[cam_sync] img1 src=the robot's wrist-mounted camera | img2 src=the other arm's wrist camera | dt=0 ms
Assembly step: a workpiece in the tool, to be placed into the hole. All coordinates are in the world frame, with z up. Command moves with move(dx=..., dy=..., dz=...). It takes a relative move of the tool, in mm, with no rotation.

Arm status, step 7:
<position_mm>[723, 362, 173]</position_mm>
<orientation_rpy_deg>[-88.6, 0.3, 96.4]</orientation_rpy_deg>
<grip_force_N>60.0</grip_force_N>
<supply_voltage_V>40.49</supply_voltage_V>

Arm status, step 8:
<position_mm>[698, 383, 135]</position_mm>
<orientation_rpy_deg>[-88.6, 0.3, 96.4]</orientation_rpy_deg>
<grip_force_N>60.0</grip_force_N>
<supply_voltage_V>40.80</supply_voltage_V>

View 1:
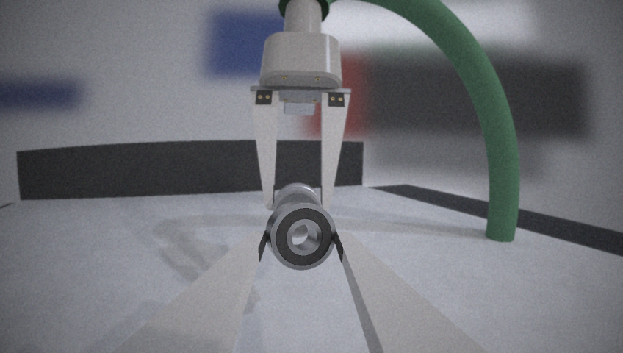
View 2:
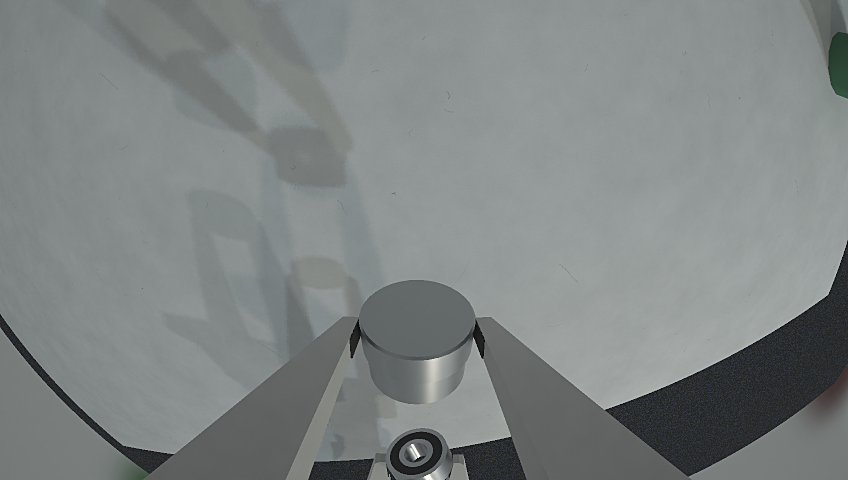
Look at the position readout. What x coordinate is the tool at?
698 mm
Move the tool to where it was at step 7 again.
move(dx=25, dy=-21, dz=38)
